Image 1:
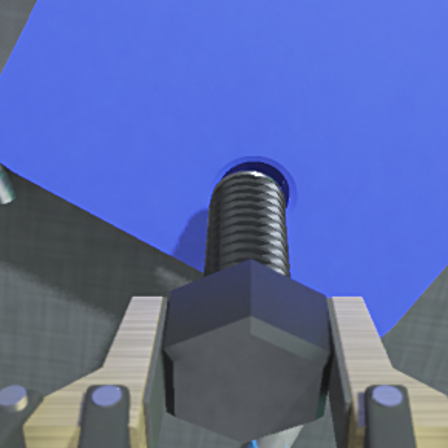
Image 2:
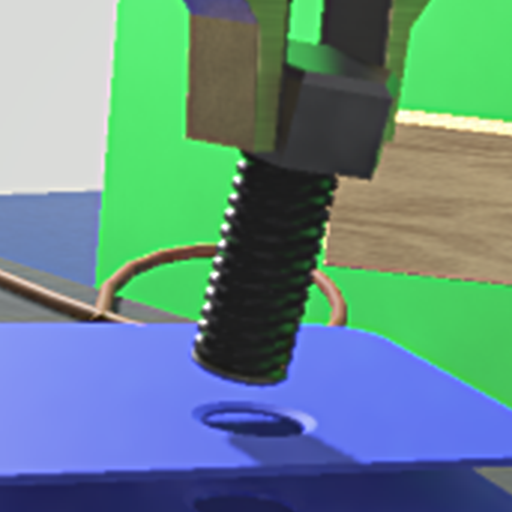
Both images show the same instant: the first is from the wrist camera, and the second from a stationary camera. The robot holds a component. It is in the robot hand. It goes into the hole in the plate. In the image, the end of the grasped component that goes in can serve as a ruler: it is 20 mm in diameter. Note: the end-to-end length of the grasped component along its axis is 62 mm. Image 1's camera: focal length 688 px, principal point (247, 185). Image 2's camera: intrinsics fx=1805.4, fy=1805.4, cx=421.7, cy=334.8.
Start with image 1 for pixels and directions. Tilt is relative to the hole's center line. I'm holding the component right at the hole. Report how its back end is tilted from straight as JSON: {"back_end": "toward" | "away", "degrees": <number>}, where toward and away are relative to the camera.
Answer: {"back_end": "away", "degrees": 10}

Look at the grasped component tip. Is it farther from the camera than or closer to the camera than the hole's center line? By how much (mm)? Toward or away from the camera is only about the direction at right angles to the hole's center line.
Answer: Closer, 3.6 mm

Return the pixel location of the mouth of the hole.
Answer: (253, 196)

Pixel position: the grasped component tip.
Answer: (247, 200)

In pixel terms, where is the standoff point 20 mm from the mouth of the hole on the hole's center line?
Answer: (254, 230)

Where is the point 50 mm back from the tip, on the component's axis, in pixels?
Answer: (246, 344)

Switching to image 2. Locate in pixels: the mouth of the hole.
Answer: (254, 418)

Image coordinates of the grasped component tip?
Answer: (238, 367)

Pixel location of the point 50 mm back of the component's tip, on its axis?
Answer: (301, 119)

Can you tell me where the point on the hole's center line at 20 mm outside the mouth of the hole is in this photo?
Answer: (264, 317)

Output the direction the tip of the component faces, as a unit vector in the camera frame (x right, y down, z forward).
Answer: [-0.26, 0.92, 0.30]

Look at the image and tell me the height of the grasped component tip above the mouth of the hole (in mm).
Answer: 9.7 mm

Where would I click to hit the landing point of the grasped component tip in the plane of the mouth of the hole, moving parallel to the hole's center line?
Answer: (233, 415)

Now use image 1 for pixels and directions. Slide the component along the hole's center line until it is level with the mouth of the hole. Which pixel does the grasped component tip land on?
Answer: (247, 184)
